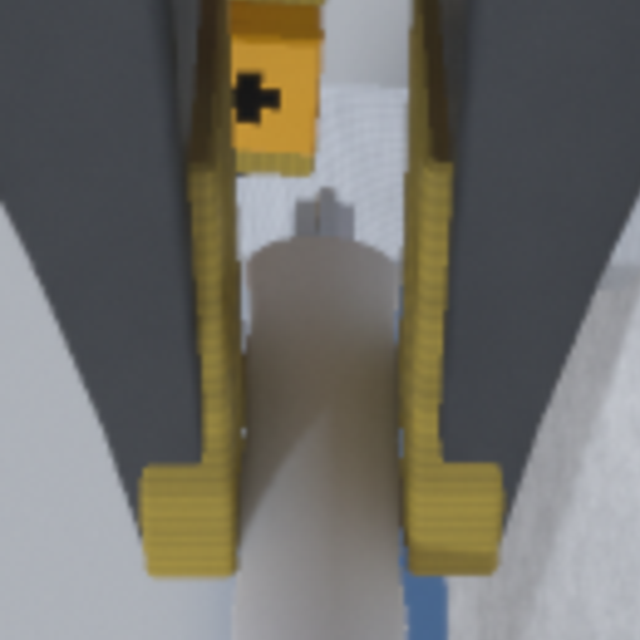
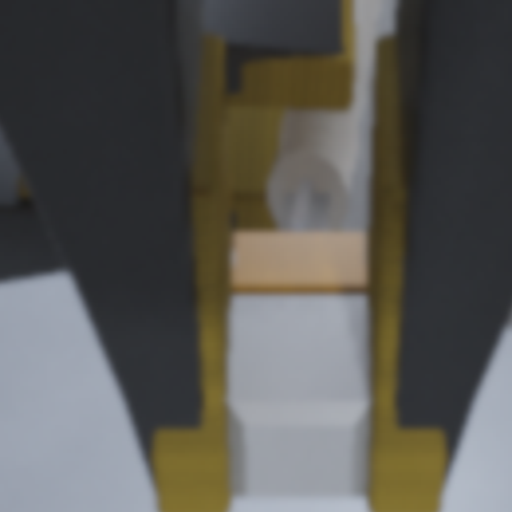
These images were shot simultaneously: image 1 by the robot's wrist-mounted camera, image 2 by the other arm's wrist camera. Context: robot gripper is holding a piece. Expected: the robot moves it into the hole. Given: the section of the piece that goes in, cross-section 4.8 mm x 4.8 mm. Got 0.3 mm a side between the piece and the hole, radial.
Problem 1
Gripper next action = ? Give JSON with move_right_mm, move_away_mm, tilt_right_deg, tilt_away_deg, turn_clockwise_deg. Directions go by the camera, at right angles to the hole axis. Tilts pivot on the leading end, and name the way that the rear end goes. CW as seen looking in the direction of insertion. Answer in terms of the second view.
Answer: {"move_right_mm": -0.1, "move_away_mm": -6.3, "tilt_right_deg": -7, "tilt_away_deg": 0, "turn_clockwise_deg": -4}
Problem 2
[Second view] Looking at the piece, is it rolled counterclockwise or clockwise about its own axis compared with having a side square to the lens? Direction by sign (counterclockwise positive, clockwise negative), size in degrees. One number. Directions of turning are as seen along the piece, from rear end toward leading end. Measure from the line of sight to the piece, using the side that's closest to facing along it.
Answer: -12.9
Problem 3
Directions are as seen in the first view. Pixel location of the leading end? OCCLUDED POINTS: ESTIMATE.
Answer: [324, 207]
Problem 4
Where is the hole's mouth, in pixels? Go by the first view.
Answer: [248, 98]
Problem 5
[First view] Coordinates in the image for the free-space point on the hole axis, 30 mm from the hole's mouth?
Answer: [239, 345]
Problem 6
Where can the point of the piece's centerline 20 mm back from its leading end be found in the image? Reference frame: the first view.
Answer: [322, 406]
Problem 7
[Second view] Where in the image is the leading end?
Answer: [300, 239]
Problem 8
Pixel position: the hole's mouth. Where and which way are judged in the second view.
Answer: [299, 278]
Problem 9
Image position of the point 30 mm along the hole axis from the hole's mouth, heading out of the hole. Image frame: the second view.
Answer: [299, 98]
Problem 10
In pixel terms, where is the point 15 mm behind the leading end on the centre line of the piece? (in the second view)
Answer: [316, 153]
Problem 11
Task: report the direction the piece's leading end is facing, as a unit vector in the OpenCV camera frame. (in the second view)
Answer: [-0.12, 0.71, -0.70]
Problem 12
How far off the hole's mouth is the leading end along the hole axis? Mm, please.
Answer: 14 mm
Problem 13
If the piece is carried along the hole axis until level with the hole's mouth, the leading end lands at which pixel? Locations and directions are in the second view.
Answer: [300, 327]
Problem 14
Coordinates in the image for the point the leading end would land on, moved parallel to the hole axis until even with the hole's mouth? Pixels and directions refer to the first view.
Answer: [323, 102]
